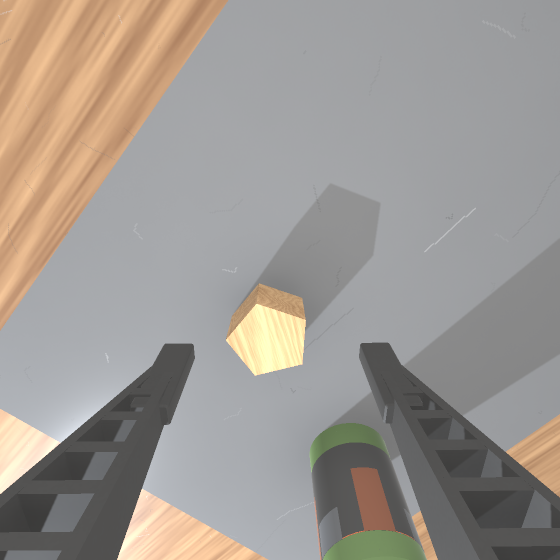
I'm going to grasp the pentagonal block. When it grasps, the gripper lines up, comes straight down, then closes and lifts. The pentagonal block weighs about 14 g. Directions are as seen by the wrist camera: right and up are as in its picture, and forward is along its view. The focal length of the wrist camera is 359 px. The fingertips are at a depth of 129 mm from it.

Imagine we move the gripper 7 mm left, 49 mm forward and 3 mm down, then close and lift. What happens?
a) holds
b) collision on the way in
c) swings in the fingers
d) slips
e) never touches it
a

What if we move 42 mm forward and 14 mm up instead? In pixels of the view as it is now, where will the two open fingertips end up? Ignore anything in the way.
(215, 304) and (339, 303)

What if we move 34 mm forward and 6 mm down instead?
(212, 350) and (342, 349)

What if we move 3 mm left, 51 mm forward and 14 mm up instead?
(212, 303) and (329, 303)

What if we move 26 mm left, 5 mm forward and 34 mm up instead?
(127, 257) and (286, 257)
